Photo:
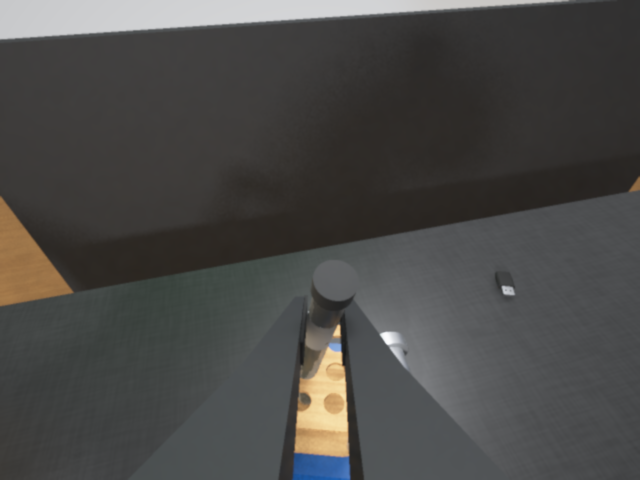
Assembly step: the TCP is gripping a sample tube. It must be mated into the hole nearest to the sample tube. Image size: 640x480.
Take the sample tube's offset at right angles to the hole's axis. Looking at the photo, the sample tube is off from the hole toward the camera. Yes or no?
Yes

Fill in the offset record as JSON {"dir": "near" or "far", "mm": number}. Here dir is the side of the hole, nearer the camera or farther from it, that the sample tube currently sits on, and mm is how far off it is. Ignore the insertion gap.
{"dir": "near", "mm": 3}

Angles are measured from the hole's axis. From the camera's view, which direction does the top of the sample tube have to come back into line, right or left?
Left

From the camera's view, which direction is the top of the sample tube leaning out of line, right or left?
Right

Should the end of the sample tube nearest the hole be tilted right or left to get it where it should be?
right

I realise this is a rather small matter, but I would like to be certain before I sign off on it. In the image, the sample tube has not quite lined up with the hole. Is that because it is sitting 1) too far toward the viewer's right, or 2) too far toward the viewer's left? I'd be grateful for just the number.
1

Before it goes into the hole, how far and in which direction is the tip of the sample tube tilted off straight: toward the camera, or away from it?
12.6° away from the camera

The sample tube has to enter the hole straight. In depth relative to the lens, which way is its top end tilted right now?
Toward the lens
